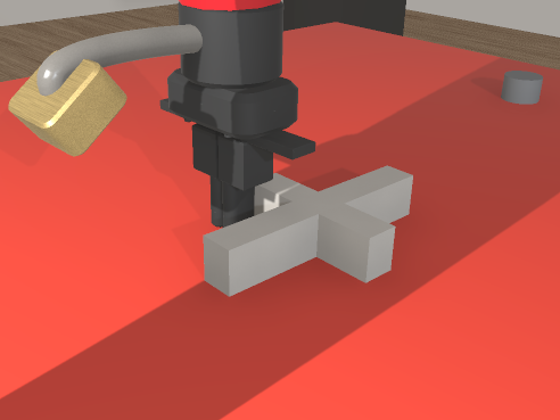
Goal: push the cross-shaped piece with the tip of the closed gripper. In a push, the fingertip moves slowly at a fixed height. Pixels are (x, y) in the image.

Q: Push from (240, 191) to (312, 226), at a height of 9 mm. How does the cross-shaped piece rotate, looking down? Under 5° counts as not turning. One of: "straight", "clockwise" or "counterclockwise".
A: straight
